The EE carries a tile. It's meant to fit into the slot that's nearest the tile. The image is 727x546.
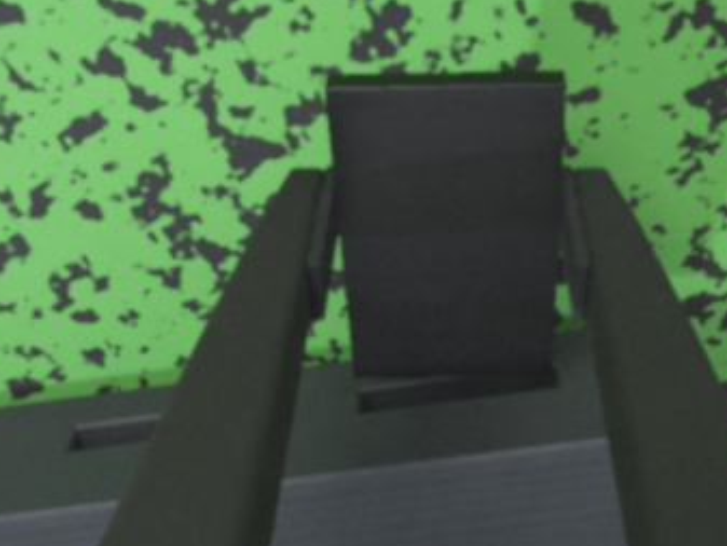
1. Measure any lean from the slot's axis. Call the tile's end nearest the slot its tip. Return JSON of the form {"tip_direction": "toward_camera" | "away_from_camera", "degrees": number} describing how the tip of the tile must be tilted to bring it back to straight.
{"tip_direction": "toward_camera", "degrees": 10}

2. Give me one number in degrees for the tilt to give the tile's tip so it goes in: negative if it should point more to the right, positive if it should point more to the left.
-6°

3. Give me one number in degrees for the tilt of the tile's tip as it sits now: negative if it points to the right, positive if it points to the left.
+6°

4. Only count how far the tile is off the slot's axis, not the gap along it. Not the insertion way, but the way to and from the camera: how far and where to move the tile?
5.1 mm farther from the camera

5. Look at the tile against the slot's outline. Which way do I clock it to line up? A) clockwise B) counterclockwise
B

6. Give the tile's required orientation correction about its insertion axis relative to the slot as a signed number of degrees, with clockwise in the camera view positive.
-2°

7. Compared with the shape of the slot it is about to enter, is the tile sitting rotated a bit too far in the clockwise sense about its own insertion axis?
Yes
